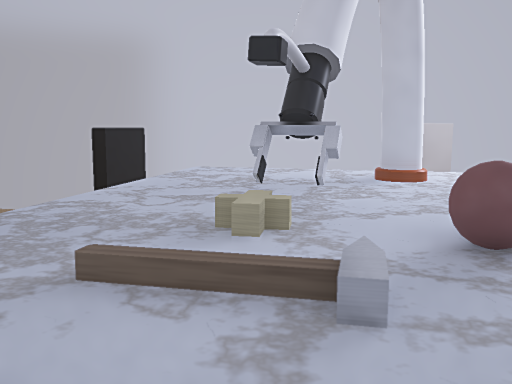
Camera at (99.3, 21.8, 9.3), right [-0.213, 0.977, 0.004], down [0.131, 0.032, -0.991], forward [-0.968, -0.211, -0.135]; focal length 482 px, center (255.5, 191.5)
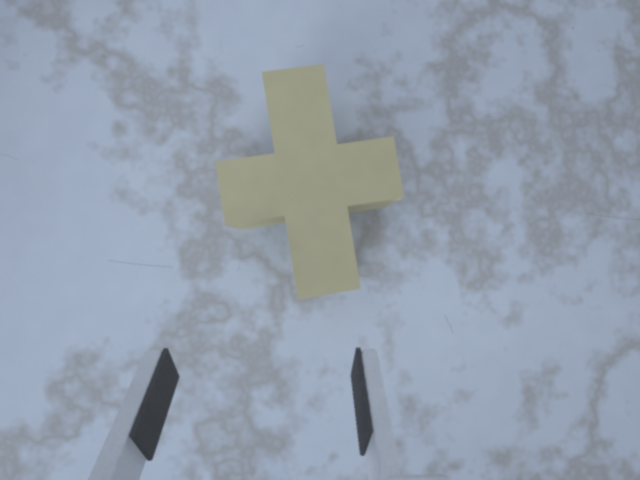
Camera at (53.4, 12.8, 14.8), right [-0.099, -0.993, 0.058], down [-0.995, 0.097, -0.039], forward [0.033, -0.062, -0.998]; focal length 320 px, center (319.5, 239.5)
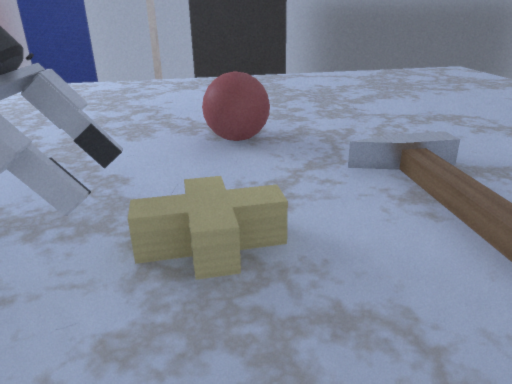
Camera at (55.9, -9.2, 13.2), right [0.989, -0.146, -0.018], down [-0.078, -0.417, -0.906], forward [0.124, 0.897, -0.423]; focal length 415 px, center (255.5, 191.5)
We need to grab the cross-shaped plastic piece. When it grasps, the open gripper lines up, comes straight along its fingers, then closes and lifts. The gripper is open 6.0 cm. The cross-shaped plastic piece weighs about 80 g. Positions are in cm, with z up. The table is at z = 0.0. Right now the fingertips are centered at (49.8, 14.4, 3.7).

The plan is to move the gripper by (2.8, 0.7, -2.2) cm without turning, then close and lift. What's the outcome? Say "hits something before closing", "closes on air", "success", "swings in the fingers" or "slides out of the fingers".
hits something before closing
